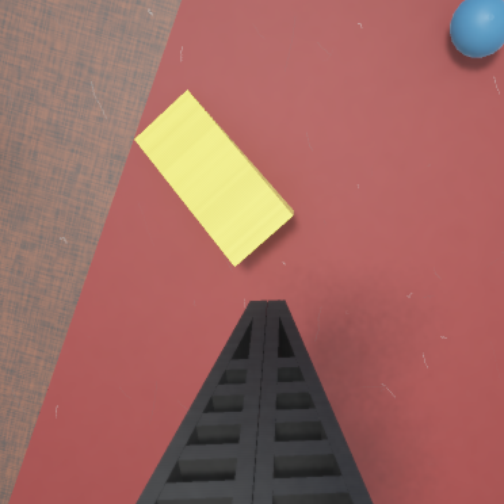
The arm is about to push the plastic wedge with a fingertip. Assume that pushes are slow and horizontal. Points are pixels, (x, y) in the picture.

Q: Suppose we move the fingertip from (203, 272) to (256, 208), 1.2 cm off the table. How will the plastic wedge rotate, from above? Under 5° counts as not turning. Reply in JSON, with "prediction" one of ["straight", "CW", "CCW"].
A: {"prediction": "CCW"}
